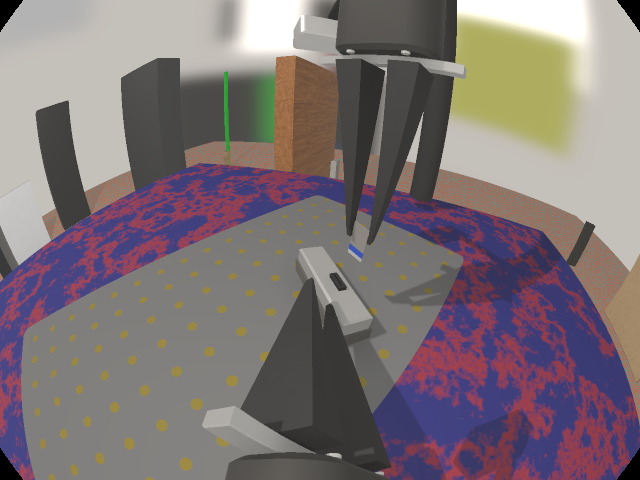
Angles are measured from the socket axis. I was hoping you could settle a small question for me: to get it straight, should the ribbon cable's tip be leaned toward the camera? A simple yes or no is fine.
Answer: Yes
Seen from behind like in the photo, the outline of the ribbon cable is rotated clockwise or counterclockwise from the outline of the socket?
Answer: counterclockwise
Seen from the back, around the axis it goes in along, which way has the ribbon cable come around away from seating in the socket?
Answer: Counterclockwise
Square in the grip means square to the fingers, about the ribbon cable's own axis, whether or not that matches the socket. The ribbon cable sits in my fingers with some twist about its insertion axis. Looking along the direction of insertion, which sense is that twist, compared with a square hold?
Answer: Clockwise
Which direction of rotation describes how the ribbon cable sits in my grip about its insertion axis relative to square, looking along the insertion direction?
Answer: Clockwise
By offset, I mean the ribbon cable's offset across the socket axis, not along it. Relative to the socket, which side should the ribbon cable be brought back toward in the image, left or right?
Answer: Left
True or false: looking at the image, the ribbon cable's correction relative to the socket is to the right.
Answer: False
